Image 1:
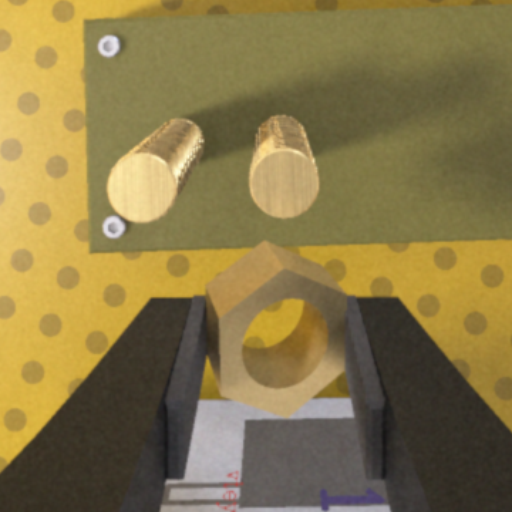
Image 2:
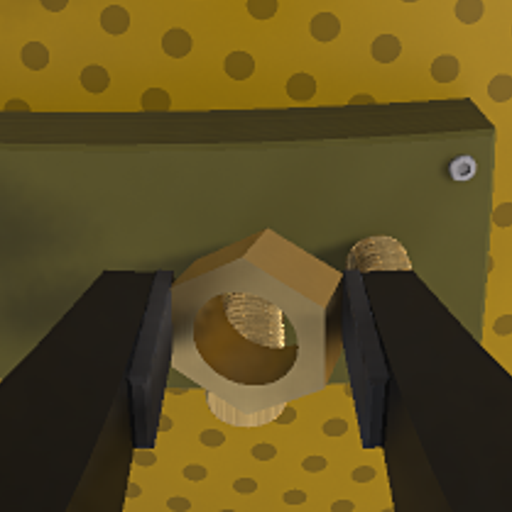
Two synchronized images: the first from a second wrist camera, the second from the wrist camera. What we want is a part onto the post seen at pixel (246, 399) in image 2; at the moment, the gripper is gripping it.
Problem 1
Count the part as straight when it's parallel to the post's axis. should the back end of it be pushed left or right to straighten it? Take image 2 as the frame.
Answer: right
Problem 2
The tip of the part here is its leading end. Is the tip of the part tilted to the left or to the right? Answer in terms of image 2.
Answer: The tip is tilted to the right.
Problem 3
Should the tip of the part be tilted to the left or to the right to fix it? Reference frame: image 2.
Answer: The tip should be tilted to the left.
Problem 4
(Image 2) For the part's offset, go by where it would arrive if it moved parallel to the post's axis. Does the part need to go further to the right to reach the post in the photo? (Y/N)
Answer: N
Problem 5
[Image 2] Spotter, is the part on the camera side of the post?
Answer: Yes
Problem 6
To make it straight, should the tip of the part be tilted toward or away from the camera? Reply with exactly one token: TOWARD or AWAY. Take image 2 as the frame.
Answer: TOWARD
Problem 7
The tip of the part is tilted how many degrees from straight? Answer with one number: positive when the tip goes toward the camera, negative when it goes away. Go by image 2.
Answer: -5°
